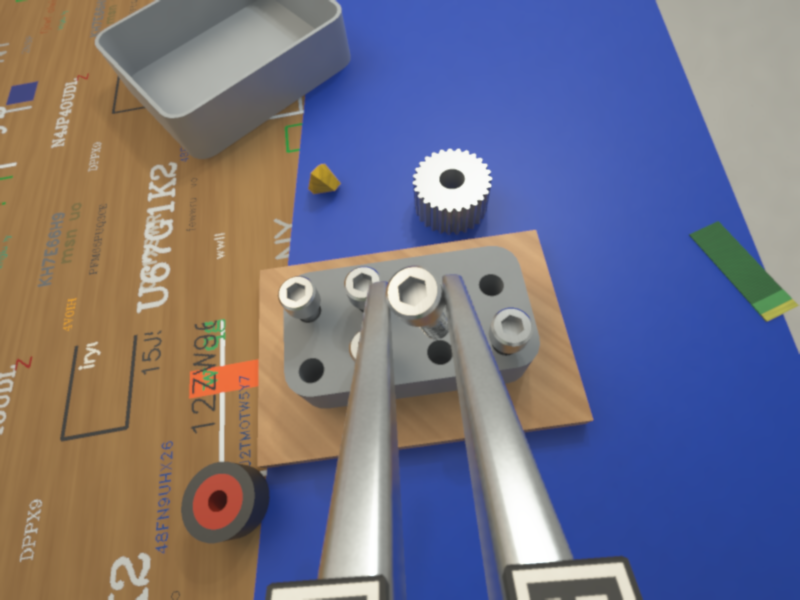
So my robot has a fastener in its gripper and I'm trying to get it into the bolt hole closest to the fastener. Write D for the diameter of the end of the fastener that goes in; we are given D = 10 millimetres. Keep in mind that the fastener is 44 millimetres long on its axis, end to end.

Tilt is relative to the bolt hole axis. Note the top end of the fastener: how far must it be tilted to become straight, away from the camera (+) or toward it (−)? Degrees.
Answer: 8°

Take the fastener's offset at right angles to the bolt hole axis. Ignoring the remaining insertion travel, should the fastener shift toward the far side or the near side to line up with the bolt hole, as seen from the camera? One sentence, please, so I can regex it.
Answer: It should shift toward the near side.

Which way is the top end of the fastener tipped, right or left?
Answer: It's tipped left.

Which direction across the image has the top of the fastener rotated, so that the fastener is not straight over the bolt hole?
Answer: Left

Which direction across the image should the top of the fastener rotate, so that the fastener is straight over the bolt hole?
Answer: Right

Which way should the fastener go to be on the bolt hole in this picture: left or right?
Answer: right
